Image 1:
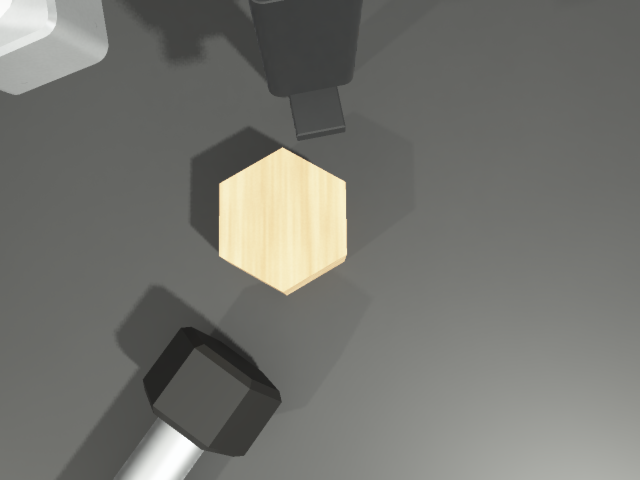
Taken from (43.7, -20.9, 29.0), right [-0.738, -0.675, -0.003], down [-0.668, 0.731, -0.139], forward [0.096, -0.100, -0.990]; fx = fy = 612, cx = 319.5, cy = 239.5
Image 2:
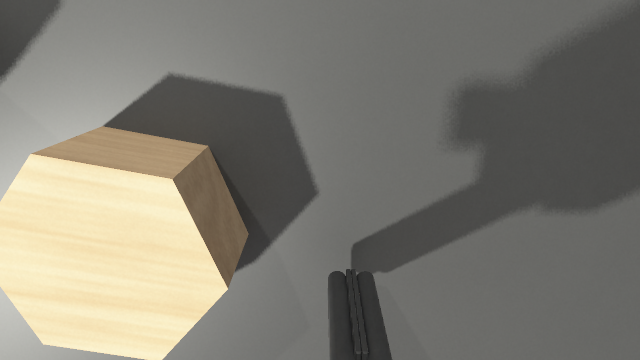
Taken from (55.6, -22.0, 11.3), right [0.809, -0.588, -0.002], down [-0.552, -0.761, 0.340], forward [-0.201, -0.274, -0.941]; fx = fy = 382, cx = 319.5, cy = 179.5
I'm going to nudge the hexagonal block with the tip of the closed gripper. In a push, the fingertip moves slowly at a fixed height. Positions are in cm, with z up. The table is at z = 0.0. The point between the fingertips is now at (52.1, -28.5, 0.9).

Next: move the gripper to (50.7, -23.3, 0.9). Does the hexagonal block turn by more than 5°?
Yes.

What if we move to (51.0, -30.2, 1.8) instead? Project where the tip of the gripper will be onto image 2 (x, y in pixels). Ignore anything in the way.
(353, 357)
